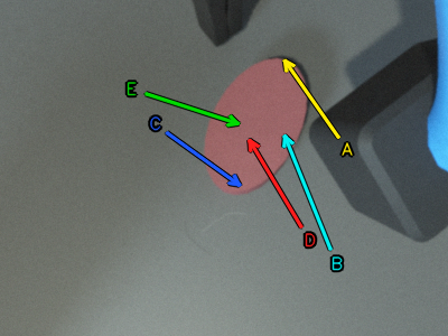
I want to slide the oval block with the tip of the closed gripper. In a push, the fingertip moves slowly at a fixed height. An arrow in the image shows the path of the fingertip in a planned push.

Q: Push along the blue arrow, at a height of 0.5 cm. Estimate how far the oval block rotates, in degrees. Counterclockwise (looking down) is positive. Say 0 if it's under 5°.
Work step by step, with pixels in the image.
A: The push goes from (167, 133) to (239, 184).
In the image, it goes mostly right.
The center of mass is at (255, 128).
The push's line passes below the center of mass.
Pushing right, below the center of mass, turns it counterclockwise.
Answer: 36
